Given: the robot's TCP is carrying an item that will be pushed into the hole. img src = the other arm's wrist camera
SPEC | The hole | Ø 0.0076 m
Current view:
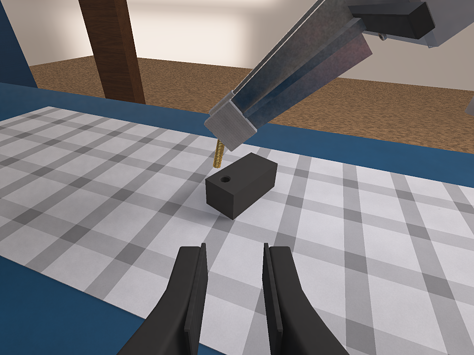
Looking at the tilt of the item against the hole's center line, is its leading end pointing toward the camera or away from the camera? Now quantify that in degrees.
3.5 degrees toward
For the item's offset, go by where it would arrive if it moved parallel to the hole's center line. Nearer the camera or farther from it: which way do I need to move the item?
Farther from it.
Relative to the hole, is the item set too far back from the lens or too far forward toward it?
Too far forward toward the lens, 3.9 mm.
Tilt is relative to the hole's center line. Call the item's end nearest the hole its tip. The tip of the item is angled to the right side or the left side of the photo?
It is angled to the left side.
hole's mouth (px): (224, 178)
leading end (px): (216, 166)
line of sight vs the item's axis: 61.4 degrees
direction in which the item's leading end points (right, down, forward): [-0.21, 0.84, 0.50]
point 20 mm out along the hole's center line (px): (225, 157)
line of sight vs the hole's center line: 54.6 degrees
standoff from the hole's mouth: 14.2 mm
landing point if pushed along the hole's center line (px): (216, 181)
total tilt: 11.0 degrees
